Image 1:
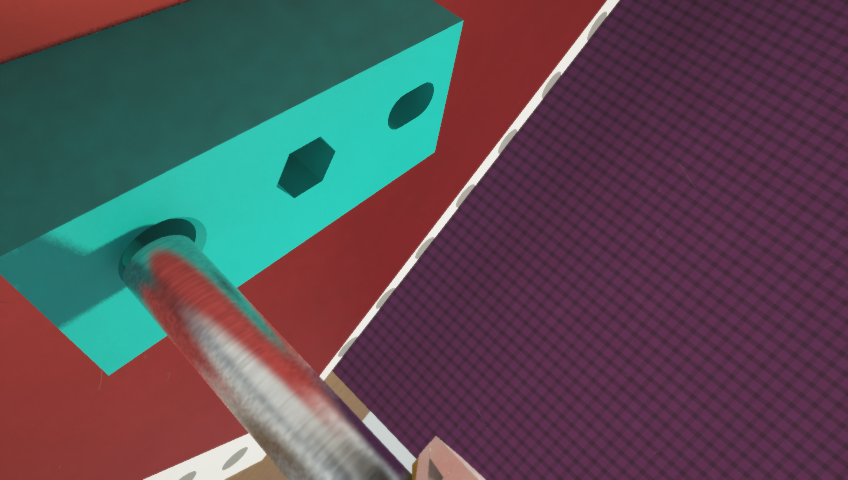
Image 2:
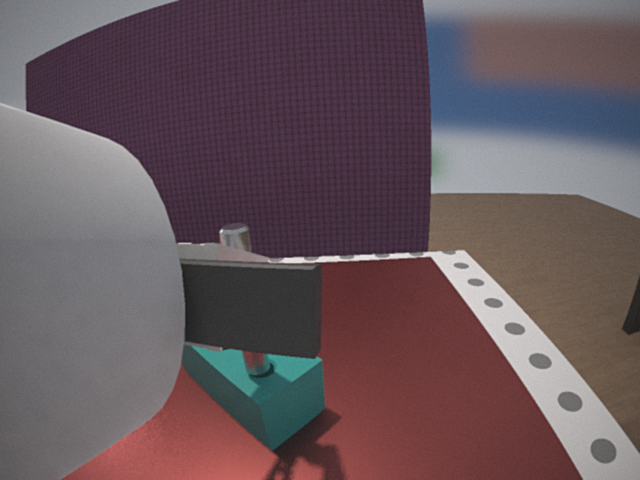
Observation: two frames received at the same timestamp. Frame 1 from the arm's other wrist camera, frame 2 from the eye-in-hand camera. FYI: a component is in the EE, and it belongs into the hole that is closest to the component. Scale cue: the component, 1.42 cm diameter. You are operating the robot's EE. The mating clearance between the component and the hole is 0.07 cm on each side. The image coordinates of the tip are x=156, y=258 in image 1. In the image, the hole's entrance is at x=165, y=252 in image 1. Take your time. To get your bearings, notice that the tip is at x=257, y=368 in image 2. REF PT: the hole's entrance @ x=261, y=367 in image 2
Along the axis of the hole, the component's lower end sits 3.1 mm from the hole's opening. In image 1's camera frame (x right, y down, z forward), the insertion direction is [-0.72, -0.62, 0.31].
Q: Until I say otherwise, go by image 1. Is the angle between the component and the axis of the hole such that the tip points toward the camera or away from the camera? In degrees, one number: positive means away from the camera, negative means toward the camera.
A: 0
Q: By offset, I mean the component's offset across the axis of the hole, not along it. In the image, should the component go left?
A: No
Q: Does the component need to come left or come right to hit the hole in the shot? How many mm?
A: Right, 1.9 mm
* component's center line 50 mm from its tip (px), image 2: x=243, y=292
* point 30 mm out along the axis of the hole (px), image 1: x=255, y=353
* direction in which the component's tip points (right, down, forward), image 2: [0.05, 0.94, 0.32]
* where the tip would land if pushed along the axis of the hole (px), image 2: x=258, y=372
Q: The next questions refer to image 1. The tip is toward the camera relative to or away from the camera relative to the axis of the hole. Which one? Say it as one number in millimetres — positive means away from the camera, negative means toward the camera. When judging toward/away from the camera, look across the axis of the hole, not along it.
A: -4.3
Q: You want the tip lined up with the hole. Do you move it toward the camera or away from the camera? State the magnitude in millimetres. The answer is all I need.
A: away, 4.3 mm
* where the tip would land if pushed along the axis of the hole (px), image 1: x=147, y=248
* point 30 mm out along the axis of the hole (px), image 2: x=253, y=326
